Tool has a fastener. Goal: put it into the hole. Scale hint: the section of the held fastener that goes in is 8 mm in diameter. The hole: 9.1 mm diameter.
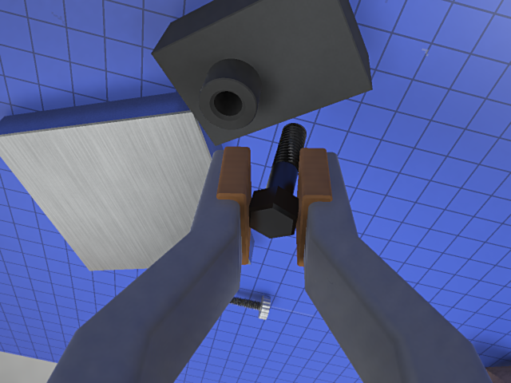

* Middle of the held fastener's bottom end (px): (294,132)
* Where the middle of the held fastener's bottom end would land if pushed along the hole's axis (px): (295,125)

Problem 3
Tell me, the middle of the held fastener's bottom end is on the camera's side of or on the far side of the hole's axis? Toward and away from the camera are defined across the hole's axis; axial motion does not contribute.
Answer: Far side

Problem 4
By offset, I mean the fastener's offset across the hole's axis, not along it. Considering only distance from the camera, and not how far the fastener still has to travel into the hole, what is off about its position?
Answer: It is too far from the camera
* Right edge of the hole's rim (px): (241,108)
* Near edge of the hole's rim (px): (229,93)
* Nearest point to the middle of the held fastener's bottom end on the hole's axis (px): (225,112)
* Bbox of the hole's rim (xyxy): [213, 93, 241, 117]
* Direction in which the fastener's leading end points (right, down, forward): [0.21, -0.72, 0.66]

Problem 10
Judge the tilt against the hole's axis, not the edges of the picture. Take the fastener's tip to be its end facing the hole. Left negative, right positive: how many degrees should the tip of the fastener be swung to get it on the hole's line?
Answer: -5°

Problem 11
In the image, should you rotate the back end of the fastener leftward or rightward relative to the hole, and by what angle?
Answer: Rightward, 5°
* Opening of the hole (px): (227,105)
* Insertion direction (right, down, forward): [0.12, -0.70, 0.71]
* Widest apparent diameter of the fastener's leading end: 25 px
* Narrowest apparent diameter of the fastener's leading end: 19 px
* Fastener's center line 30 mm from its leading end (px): (276,201)

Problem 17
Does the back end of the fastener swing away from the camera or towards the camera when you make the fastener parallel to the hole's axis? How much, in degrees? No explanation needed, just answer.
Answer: Towards, 4°
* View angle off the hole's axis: 34°
